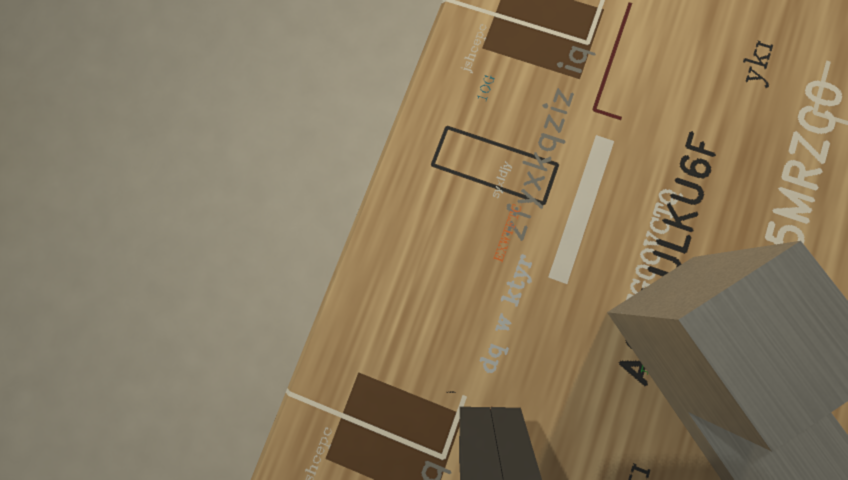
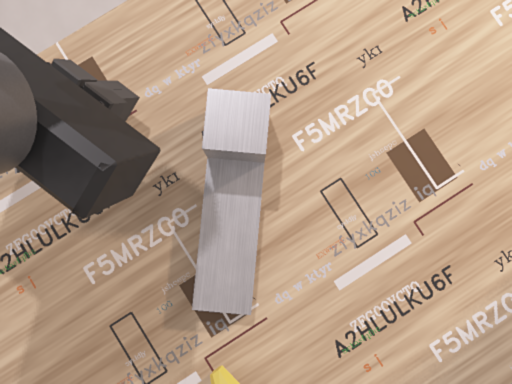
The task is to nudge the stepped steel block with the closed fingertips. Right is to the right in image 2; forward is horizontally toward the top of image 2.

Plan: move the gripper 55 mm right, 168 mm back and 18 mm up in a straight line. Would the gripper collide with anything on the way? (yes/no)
no
